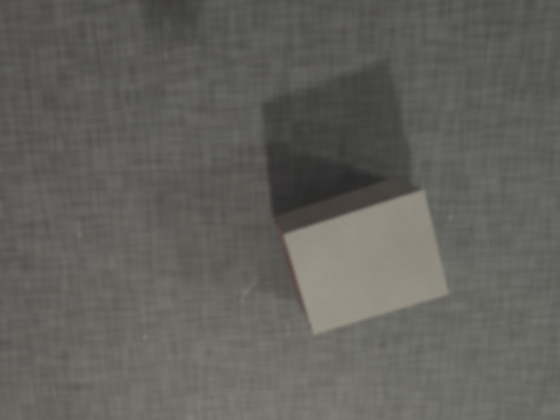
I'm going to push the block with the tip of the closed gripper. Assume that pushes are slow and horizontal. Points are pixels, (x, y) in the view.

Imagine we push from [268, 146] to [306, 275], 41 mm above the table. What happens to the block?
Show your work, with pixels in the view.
In the view, it goes mostly down.
The center of mass is at [353, 252]. Projected to the push's height, it's at [364, 262].
The push's line passes left of the center of mass.
Pushing down, left of the center of mass, turns it counterclockwise.
Answer: It slides, and turns counterclockwise by about 45° (seen from above).
